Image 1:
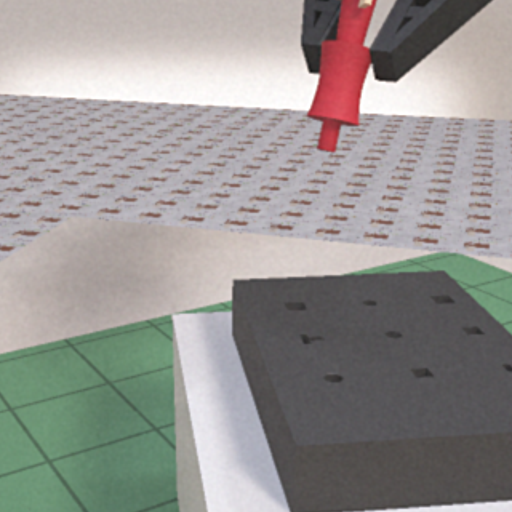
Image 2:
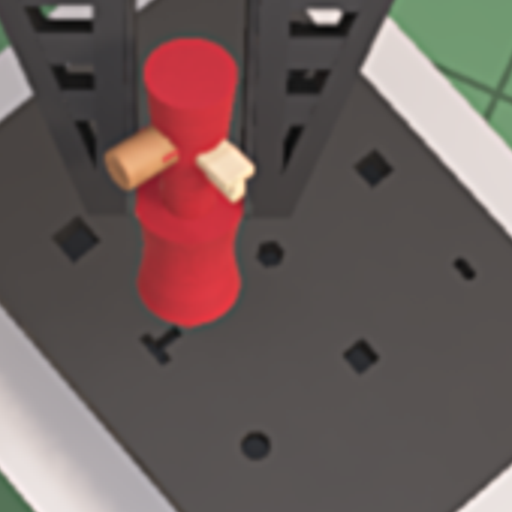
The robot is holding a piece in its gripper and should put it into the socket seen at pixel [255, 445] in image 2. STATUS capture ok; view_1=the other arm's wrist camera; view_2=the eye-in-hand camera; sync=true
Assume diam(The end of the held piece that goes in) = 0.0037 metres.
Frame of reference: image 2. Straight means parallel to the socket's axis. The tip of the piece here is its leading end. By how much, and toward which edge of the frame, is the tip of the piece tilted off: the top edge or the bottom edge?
18° toward the bottom edge
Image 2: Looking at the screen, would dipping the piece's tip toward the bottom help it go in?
No
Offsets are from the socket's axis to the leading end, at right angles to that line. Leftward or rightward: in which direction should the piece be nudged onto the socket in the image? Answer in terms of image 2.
Rightward
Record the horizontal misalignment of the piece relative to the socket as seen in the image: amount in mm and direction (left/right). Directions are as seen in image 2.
8.5 mm left
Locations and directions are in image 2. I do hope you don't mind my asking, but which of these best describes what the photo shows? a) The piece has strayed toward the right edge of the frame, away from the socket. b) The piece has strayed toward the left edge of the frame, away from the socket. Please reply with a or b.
b
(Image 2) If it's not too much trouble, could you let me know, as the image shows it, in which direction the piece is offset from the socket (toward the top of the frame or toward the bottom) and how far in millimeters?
Toward the top of the frame, 6.1 mm
